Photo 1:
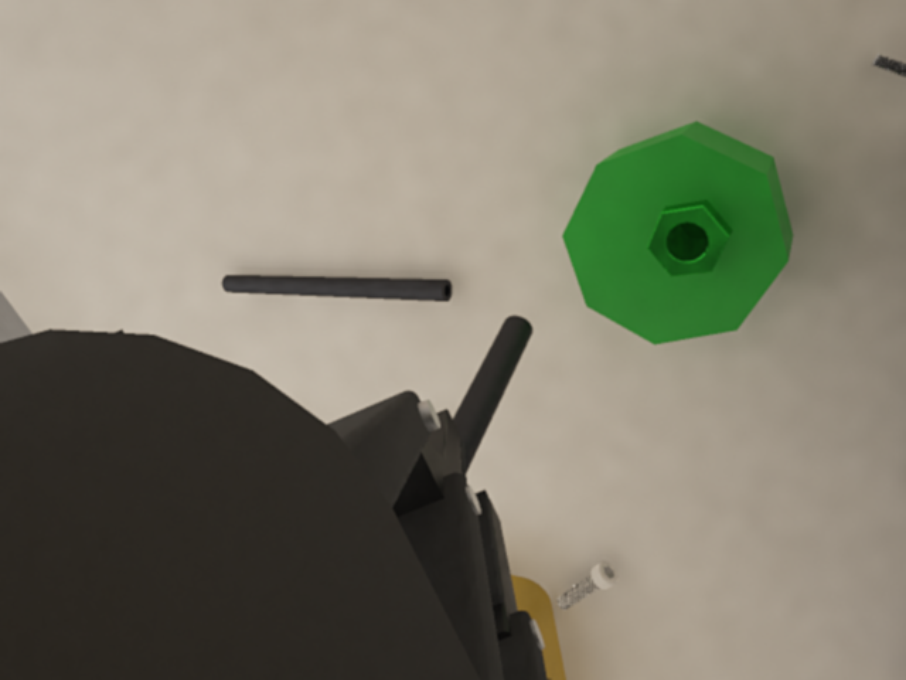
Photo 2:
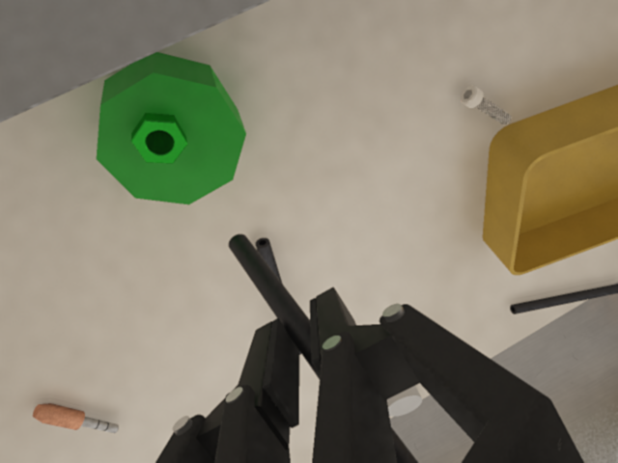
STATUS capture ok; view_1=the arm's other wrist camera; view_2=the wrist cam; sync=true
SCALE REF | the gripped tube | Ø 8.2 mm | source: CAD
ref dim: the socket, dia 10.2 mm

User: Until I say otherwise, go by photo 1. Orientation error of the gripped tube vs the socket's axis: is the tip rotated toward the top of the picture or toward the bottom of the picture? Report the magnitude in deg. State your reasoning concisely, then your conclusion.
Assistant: Tip at (518, 327)
30 mm back along its center line: (479, 405)
If it were straight, that would be at (468, 378)
The difference has a component of 26.6 px toward the bottom of the picture
At about 3.65 px/mm, that's 26.6 / 3.65 = 7.3 mm
Its rear end leans asin(7.3 / 30) = 14° that way, so its tip points toward the top of the picture
=> Up, 14°

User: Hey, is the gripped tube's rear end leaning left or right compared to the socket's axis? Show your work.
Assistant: Tip at (518, 327)
30 mm back along its center line: (479, 405)
If it were straight, that would be at (468, 378)
The difference has a component of 9.9 px right
At about 4.03 px/mm, that's 9.9 / 4.03 = 2.5 mm
Its rear end leans asin(2.5 / 30) = 5° that way, so its tip points left
=> Right

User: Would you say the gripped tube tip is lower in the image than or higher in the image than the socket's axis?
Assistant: Lower

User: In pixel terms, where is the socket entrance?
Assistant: (686, 242)

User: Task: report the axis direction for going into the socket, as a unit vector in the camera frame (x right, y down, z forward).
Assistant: [0.48, -0.42, 0.77]

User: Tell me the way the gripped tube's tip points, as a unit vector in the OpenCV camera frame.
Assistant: [0.39, -0.64, 0.67]

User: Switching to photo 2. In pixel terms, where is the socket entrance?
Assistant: (159, 143)

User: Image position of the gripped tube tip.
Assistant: (238, 242)

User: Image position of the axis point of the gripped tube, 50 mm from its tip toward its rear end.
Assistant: (298, 326)

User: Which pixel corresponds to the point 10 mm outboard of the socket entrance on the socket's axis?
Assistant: (160, 156)

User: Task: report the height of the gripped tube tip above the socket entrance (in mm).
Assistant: 22.9 mm

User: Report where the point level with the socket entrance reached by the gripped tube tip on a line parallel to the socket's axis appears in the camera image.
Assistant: (230, 208)

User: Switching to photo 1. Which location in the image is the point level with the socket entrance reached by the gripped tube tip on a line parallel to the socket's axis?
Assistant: (547, 297)
